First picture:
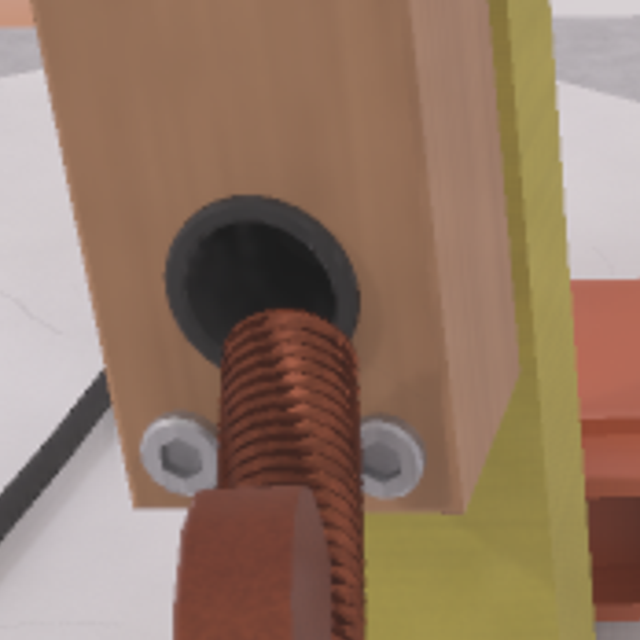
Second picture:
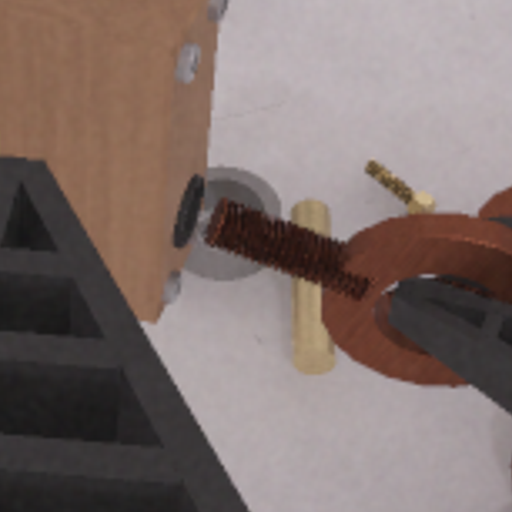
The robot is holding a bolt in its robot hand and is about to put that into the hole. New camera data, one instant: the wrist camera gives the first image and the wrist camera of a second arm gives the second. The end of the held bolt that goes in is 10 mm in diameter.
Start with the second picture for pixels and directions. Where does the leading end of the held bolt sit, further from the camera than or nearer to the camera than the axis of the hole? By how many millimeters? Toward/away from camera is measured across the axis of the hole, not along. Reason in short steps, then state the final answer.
The second picture: tip at (214, 220), hole at (193, 212)
The first picture: tip at (290, 360), hole at (259, 296)
Let g be the gap along the axis, d the offset away from the second picture's camera, and s the offset downward in the second picture
s ≈ 0.3 mm
In the second picture it looks 4.2 mm out along the axis: 0.98 g + 0.18 d = 4.2
In the first picture it looks 4.2 mm across the axis (right is positive): 0.99 d - 0.16 s = 4.2
Solving: g = 3.5 mm, d = 4.3 mm
Answer: Further, 4.3 mm

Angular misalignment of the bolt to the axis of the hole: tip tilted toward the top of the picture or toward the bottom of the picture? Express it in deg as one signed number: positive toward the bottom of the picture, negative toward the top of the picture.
-4

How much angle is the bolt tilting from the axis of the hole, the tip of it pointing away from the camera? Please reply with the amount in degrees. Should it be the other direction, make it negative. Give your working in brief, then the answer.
If it were straight, the bolt would be seen about 81° from end-on
It's seen about 101° from end-on
Its tail end leans 101 - 81 = 20° further from the camera, so its tip points nearer to the camera
Answer: -20

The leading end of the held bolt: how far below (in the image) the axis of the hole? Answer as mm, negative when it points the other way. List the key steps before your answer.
Tip at (214, 220), hole at (193, 212)
Gap along the axis ≈ 3.5 mm
Pushed straight in, it lands at (196, 215)
Its miss has a component of 1.6 px toward the bottom of the picture
Scale that way ≈ 5.41 px/mm
Offset = 1.6 / 5.41 = 0.3 mm
Answer: 0.3
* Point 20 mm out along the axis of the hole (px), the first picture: (183, 402)
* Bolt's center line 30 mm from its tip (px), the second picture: (360, 275)
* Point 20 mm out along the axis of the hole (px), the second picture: (297, 243)
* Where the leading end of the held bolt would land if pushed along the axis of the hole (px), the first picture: (301, 342)
